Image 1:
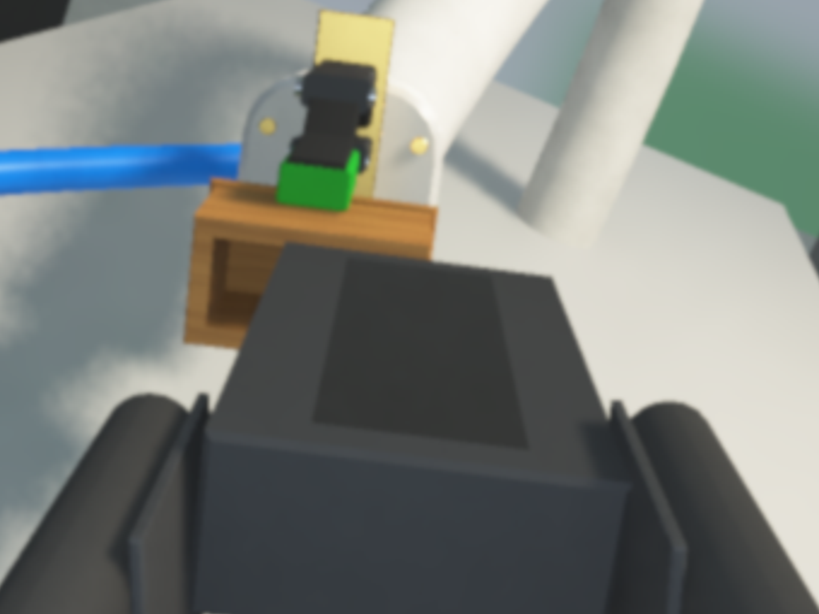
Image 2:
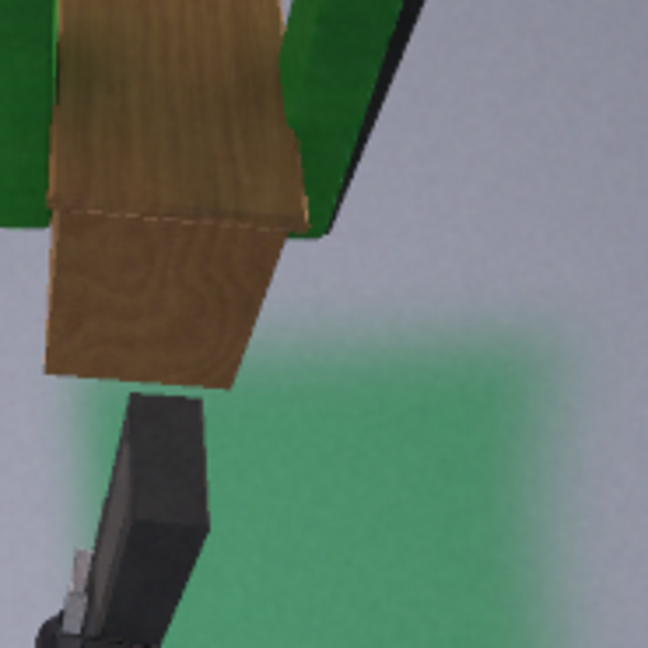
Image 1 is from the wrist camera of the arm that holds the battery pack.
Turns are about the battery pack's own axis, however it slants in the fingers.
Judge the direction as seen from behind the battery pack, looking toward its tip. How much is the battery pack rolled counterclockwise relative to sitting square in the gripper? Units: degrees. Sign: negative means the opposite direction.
-7
